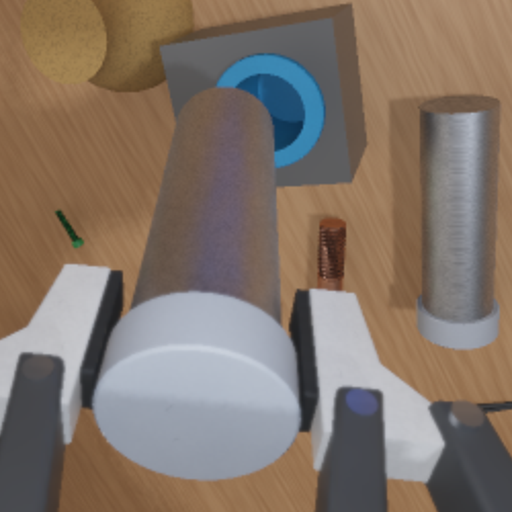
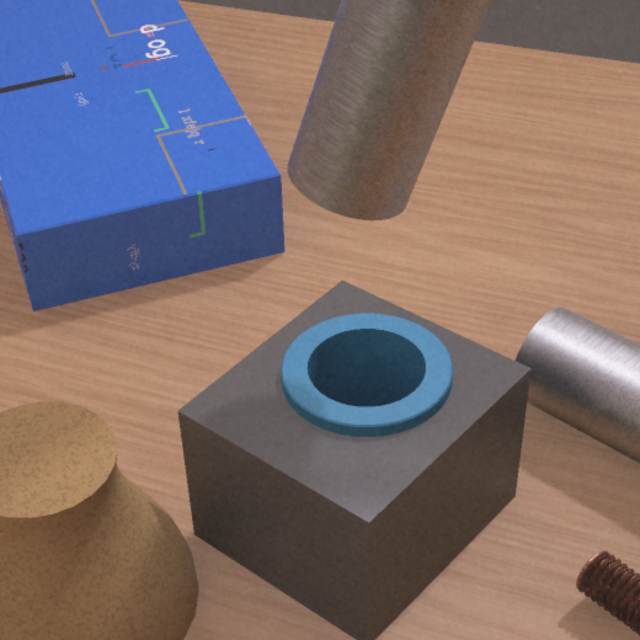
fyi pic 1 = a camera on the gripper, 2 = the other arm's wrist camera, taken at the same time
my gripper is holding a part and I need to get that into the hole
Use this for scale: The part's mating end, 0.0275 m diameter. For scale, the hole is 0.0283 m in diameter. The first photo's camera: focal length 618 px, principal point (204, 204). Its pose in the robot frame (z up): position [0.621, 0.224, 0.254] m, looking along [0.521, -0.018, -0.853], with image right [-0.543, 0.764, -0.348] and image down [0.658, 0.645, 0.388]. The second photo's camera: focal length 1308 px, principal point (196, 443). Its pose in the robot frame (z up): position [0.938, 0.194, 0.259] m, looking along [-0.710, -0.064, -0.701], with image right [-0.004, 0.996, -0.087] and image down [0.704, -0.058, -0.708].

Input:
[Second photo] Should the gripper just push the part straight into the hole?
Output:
Not yet. Swing the part's tail end 18° to the left and 3° toward the viewer, pivoting on its leading end. Move the part 4.2 mm to the right and 6.4 mm toward the viewer. Then guide it straight in.
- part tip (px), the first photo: (224, 132)
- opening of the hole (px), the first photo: (265, 113)
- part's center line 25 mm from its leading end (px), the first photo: (219, 178)
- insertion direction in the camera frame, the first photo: [0.35, -0.39, 0.85]
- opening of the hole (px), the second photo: (366, 366)
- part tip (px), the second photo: (347, 183)
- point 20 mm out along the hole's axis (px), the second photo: (366, 301)
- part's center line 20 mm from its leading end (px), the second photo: (377, 102)
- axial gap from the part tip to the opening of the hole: 47.8 mm
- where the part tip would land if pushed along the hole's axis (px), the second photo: (348, 349)
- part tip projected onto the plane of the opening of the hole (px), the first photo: (268, 92)

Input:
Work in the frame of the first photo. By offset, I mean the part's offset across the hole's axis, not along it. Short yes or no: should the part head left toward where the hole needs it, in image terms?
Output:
Yes

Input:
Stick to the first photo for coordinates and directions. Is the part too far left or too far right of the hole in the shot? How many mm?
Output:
Right, 0.9 mm

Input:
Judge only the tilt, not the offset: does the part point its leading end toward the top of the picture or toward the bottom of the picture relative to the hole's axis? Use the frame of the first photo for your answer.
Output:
up

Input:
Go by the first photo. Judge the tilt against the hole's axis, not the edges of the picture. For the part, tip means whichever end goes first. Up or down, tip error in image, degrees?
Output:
Up 9°
